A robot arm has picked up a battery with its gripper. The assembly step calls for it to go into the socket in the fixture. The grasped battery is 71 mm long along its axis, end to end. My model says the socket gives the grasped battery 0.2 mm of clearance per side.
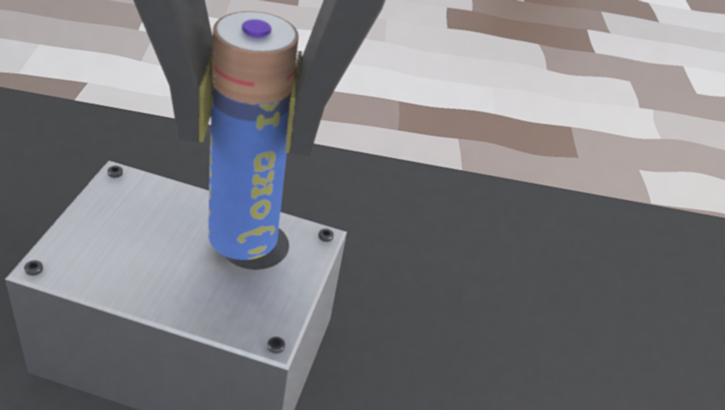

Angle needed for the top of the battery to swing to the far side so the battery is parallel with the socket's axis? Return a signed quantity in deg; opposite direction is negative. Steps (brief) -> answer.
If it were straight, the battery would be seen about 45° from end-on
It's seen about 46° from end-on
Its top leans 46 - 45 = 1° to the far side, so its bottom points to the near side
Answer: -1
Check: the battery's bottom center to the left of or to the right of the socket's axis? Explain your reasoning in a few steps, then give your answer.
Bottom at [243, 235], socket at [254, 244]
Gap along the axis ≈ 3.4 mm
Pushed straight in, it lands at [242, 243]
Its miss has a component of 12.0 px left
Scale that way ≈ 3.28 px/mm
Offset = 12.0 / 3.28 = 3.7 mm
Answer: Left
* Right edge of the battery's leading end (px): [277, 238]
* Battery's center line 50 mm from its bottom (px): [252, 98]
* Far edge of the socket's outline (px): [256, 219]
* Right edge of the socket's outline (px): [289, 246]
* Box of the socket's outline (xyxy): [219, 219, 289, 269]
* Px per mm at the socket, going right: 3.3
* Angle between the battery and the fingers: 0°
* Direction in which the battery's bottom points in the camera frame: [-0.15, 0.75, 0.65]
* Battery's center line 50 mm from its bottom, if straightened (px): [251, 101]
